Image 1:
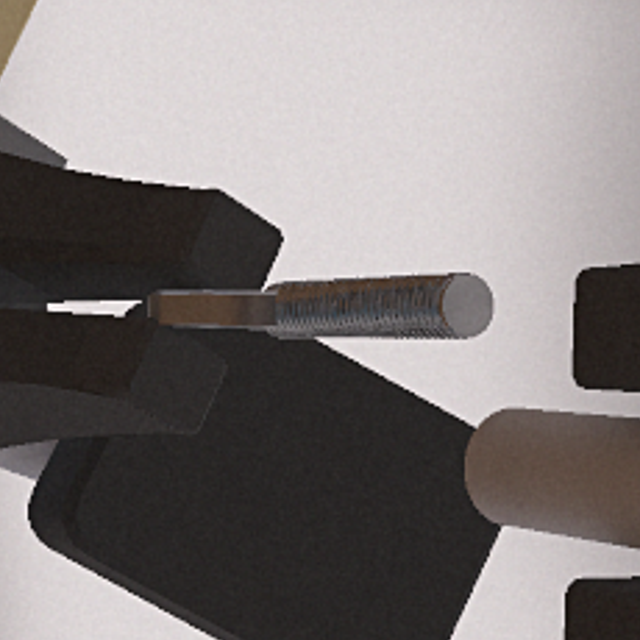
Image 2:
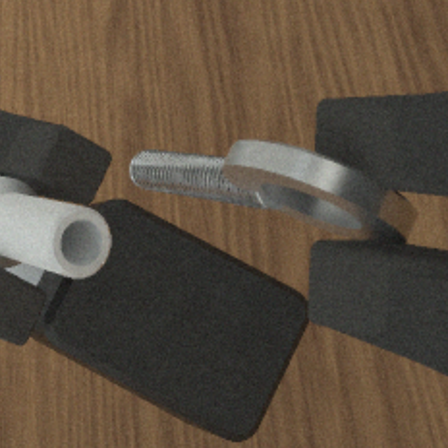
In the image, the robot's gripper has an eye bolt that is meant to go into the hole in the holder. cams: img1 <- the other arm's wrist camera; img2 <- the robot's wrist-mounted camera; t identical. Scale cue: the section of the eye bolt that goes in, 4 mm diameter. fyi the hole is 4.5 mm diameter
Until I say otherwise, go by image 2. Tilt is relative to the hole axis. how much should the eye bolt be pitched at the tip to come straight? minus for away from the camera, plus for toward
+2°
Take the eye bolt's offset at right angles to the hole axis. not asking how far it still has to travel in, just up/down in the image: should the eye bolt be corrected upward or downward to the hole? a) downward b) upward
a
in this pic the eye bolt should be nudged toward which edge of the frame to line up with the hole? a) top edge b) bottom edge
b
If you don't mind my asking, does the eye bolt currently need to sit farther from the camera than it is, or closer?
closer
